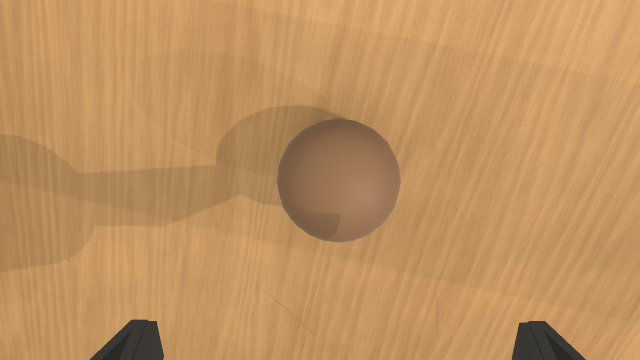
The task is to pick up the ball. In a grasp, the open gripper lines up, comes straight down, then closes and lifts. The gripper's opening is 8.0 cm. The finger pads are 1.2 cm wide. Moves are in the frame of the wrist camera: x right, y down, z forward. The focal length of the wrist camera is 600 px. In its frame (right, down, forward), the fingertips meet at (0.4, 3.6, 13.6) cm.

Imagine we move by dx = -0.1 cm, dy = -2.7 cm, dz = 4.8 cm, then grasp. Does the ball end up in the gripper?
No.

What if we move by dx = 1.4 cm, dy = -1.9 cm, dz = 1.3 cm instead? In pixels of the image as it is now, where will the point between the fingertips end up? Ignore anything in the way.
(389, 250)

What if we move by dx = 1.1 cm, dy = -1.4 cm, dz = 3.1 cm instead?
(374, 258)
